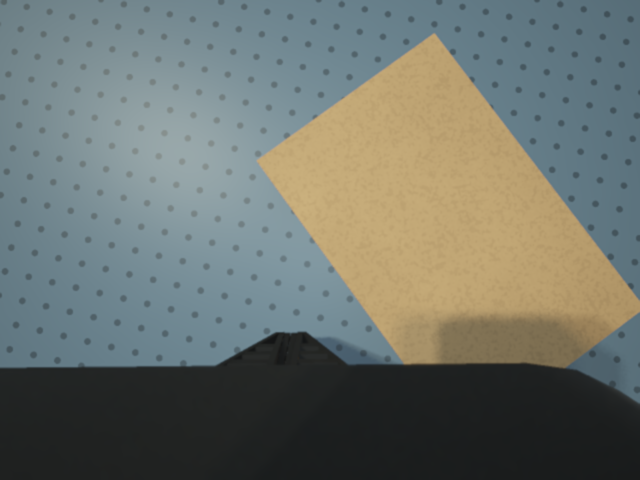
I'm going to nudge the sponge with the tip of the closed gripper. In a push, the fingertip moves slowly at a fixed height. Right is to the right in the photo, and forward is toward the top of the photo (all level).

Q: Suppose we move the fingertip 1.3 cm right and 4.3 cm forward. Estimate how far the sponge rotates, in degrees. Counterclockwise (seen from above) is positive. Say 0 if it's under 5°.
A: -20
